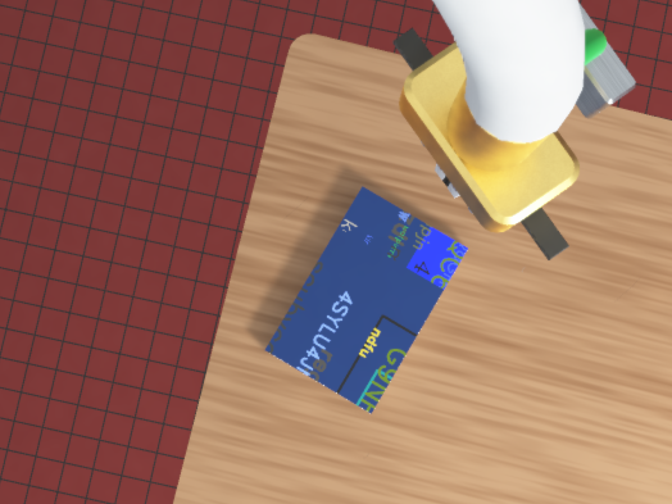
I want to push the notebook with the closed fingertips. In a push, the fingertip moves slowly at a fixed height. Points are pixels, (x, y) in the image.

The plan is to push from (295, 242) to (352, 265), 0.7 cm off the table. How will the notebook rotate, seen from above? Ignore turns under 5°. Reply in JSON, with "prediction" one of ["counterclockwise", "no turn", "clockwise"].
{"prediction": "clockwise"}
